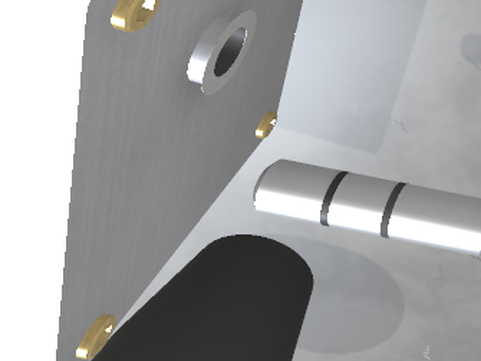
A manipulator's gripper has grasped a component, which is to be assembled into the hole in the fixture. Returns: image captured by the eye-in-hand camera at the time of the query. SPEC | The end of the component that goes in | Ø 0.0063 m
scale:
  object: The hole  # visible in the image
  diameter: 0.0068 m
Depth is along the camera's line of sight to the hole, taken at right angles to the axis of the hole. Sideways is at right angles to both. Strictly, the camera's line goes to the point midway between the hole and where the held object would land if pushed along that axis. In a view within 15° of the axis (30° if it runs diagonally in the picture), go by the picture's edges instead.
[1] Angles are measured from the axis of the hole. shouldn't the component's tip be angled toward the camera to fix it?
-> yes

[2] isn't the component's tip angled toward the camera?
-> no

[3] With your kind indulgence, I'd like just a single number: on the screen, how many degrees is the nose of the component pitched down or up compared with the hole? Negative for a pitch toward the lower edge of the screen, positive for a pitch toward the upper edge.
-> -4.0°

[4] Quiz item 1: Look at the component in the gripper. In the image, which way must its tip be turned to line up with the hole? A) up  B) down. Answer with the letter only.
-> A

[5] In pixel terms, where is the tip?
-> (264, 183)

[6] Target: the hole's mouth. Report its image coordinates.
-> (230, 51)

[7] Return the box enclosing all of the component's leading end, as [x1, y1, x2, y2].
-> [252, 165, 275, 202]

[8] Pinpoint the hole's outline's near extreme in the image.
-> (222, 47)

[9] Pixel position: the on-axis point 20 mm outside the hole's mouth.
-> (380, 96)

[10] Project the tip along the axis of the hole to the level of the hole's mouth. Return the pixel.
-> (171, 159)

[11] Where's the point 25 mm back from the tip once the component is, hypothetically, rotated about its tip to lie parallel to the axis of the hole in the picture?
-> (456, 234)
